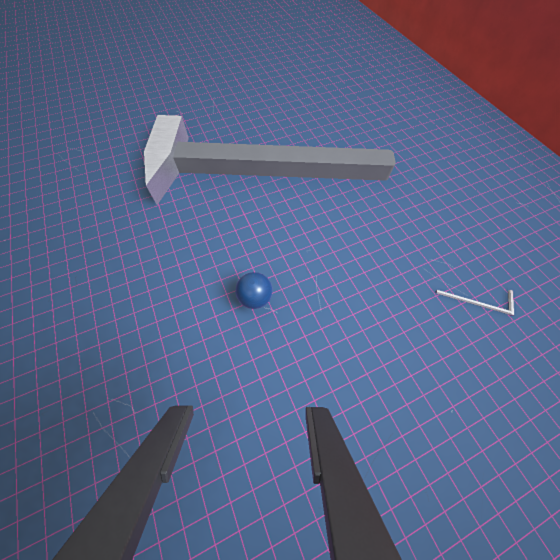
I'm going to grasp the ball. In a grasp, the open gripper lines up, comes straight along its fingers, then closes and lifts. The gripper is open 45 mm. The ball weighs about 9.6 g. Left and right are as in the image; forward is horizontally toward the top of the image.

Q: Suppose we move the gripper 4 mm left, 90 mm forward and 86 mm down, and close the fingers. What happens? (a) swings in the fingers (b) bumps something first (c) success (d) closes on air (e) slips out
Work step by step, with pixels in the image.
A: Open fingertips: [232, 291] and [286, 291]
Their height above the table: 19 mm
Way in: clear.
The fingers overlap it by 12 mm from their tips.
Width at the pads: 29 mm
Once gripped, the pads press on it about 15° from head-on.
Weight: about 9.6 g
Center of mass: [254, 290]
The pads can hold that.
Answer: c
